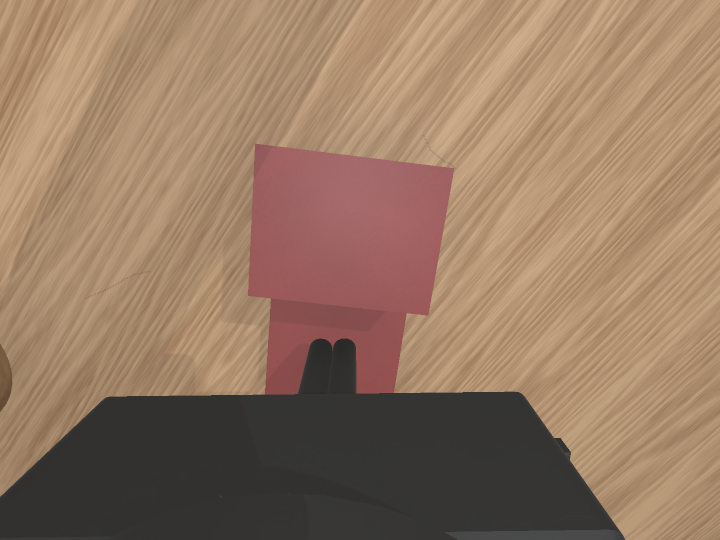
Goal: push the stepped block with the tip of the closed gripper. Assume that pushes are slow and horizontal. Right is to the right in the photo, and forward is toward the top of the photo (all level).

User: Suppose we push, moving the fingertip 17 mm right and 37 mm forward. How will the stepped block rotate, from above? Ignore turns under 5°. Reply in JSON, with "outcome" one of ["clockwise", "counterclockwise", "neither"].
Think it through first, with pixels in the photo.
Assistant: The push goes from [333, 358] to [379, 266].
In the photo, it goes mostly up.
The center of mass is at [344, 262]. Projected to the push's height, it's at [343, 270].
The push's line passes right of the center of mass.
Pushing up, right of the center of mass, turns it counterclockwise.
Answer: {"outcome": "counterclockwise"}

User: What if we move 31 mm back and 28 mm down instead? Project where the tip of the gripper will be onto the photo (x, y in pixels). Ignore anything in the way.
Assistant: [337, 389]

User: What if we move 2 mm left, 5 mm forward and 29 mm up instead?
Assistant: [321, 386]

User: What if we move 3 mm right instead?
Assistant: [341, 358]
